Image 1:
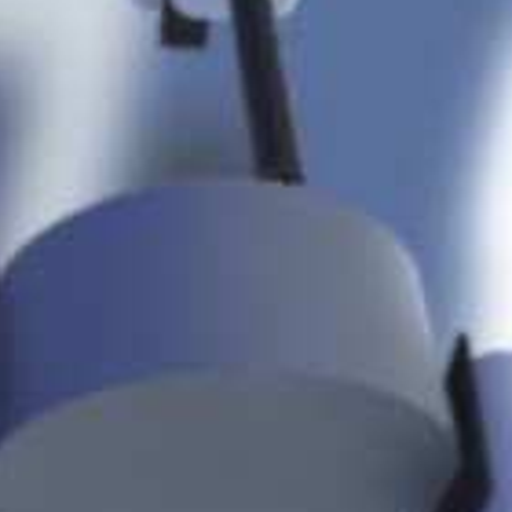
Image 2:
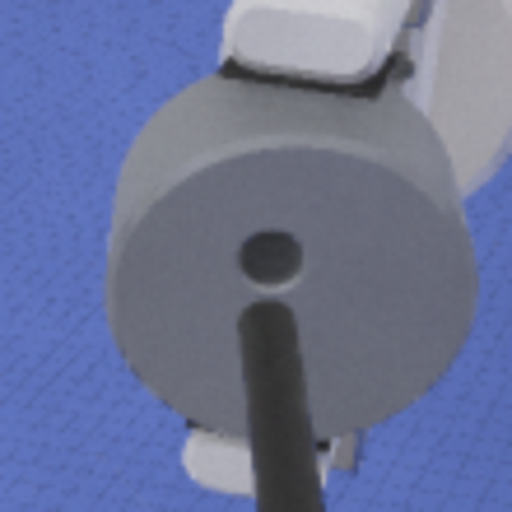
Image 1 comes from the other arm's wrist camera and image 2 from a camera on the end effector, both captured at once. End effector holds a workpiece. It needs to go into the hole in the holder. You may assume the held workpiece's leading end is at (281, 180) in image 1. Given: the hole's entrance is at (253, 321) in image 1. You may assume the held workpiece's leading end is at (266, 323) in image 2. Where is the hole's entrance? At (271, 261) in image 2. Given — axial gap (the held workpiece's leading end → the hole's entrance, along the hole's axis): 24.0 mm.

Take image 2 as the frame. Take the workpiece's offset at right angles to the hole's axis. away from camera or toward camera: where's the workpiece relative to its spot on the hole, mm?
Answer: toward camera, 6.7 mm
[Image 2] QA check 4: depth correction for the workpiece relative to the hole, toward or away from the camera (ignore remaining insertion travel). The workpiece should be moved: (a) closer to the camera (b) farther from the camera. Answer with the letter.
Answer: b
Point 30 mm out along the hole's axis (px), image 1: (231, 138)
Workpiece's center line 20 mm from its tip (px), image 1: (262, 71)
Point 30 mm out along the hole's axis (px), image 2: (277, 400)
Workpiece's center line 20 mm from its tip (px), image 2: (281, 435)
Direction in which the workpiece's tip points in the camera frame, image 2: [-0.03, -0.60, 0.80]
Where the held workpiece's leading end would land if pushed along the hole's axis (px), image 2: (263, 218)
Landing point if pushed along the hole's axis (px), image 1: (304, 330)
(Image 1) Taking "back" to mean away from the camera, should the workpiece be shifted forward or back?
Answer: forward
